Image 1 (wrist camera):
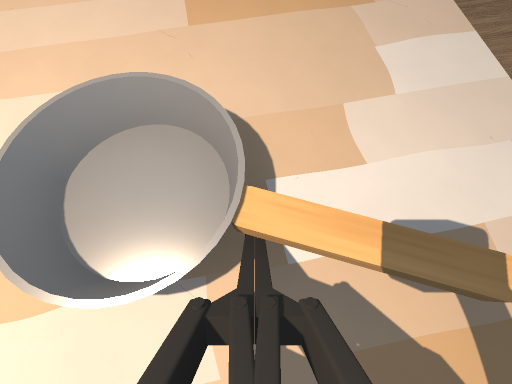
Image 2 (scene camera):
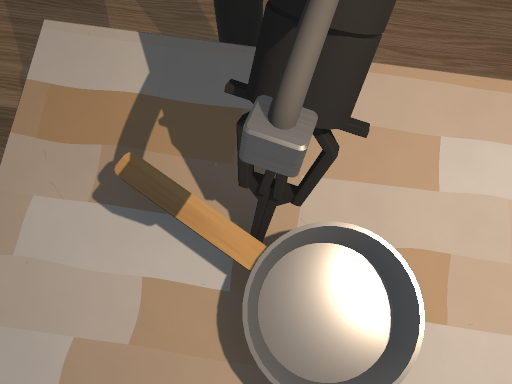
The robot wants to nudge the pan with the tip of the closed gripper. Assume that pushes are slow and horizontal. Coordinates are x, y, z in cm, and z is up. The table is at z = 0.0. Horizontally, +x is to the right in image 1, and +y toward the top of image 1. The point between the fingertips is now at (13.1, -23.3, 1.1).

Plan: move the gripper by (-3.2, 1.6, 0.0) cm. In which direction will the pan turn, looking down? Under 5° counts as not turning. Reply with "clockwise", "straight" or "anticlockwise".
straight

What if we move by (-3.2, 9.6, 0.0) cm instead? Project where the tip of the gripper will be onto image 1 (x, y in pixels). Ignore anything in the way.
(210, 107)

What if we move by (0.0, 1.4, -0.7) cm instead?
(254, 221)
